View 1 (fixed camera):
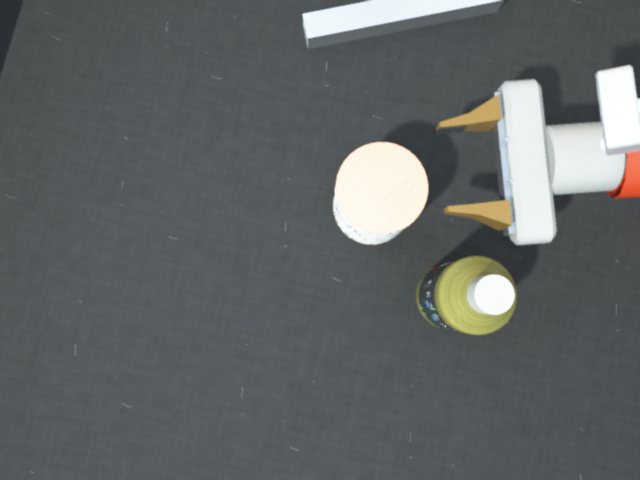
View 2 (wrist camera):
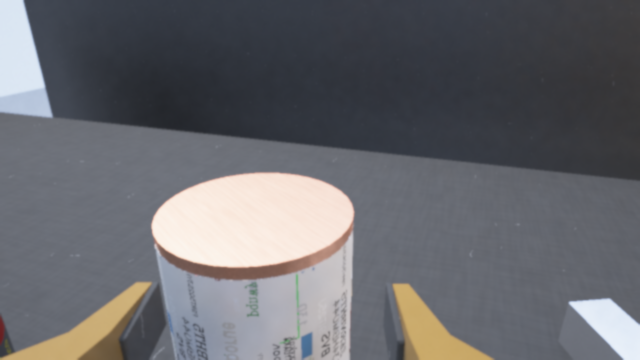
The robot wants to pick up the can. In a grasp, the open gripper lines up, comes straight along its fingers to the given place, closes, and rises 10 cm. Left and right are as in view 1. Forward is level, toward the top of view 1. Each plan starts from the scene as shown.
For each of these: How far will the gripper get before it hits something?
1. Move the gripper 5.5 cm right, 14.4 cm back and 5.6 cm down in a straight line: About 4.0 cm
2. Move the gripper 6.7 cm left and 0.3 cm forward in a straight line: About 1.8 cm
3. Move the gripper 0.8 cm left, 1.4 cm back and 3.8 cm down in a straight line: All the way
